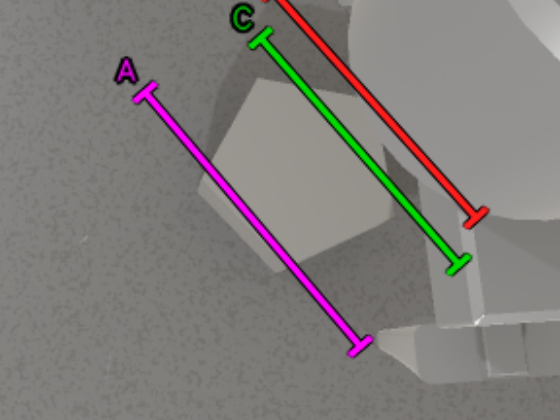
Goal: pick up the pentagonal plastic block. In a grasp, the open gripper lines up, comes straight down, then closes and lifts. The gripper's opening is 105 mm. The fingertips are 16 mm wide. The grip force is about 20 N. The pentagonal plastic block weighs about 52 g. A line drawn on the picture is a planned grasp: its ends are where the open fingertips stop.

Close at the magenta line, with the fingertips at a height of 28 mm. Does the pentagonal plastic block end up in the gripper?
No
